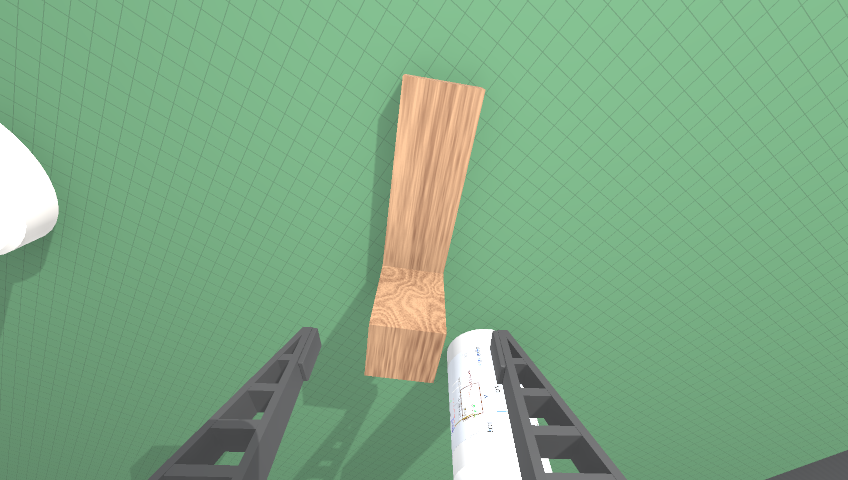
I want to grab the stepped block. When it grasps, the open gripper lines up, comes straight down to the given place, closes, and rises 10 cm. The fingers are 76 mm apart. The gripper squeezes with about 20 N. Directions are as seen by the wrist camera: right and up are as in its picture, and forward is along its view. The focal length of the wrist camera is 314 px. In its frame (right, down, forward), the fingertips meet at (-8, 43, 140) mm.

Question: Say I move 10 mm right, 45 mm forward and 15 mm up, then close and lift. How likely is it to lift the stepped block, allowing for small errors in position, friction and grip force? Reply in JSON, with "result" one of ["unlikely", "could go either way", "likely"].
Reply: {"result": "likely"}

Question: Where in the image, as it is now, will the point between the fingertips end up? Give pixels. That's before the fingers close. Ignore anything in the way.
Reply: (426, 288)

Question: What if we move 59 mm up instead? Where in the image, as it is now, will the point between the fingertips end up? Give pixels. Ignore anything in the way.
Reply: (405, 203)

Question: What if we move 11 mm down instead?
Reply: (405, 361)

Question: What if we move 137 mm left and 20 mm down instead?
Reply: (96, 383)
